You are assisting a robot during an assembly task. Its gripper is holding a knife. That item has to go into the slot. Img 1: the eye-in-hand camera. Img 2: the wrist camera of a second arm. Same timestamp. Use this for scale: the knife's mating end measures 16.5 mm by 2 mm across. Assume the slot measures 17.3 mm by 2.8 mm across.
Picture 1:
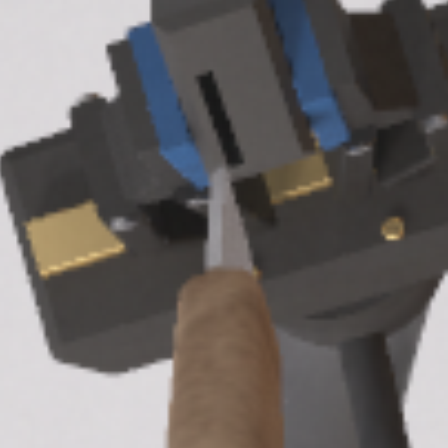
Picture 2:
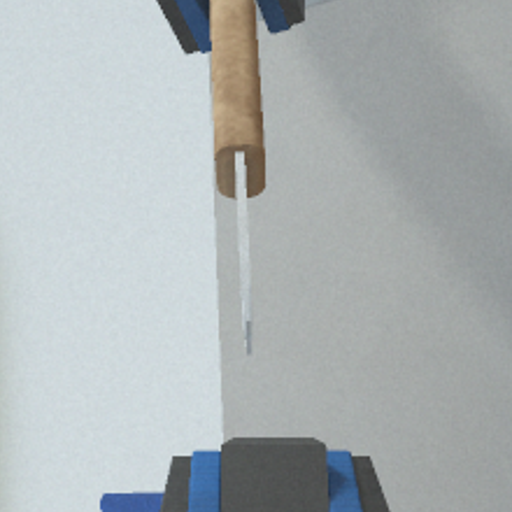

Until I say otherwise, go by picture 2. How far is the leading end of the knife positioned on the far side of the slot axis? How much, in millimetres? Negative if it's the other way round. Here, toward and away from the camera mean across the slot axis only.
-5
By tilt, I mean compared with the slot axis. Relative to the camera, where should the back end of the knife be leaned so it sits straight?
Toward the camera
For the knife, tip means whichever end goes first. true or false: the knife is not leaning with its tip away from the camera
true
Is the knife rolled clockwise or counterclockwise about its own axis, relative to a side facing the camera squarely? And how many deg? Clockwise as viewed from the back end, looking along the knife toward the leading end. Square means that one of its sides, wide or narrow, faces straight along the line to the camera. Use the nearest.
0 degrees
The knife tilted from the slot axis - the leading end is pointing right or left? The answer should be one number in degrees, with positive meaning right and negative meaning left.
2
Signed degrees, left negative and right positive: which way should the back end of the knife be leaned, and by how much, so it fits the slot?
+2°
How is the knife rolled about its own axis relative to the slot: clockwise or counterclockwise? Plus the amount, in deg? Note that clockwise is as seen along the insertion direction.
clockwise, 3 degrees
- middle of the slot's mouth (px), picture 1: (220,120)
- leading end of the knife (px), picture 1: (233,204)
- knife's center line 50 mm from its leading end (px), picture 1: (229,349)
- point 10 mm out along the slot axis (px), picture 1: (222,144)
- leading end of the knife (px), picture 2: (248,338)
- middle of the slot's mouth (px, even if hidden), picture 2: (250,455)
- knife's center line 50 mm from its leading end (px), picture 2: (239,150)
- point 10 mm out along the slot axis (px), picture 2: (250,408)
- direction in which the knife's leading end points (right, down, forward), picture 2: [0.03, 0.88, -0.47]
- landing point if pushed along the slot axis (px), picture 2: (249,447)
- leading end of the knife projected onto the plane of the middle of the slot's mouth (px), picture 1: (227,145)
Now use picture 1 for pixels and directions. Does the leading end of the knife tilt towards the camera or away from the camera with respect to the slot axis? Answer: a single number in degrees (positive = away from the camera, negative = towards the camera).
3
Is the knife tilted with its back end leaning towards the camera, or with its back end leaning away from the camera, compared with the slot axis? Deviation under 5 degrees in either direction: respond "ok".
ok
